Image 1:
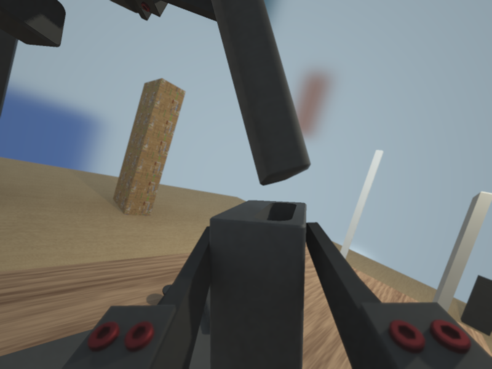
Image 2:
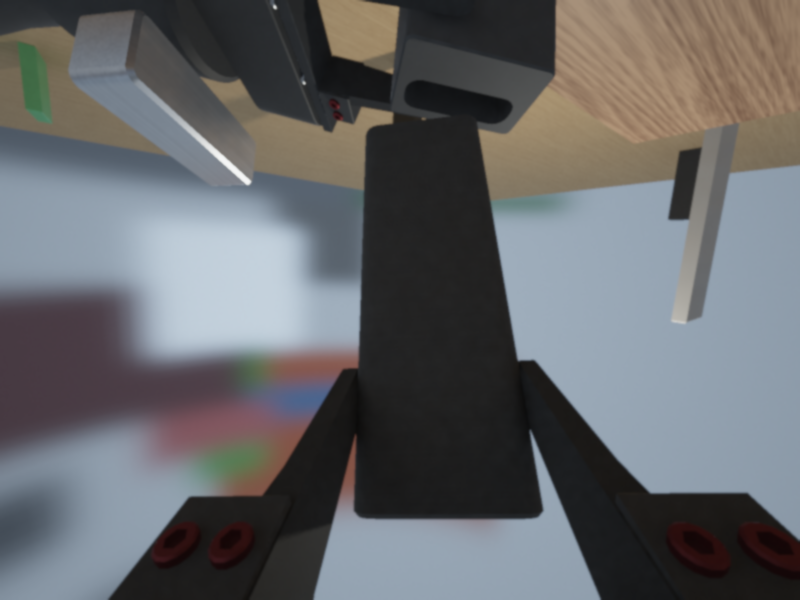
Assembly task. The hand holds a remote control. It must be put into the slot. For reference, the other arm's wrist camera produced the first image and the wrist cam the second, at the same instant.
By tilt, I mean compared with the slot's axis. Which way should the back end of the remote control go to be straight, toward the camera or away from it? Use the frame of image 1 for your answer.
Toward the camera, by 5°.
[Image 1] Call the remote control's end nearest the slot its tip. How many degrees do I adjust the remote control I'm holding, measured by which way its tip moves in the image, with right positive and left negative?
-16°
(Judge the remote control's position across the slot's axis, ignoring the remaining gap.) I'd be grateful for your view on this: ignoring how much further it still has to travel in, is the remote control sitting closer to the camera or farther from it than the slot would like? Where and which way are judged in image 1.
closer
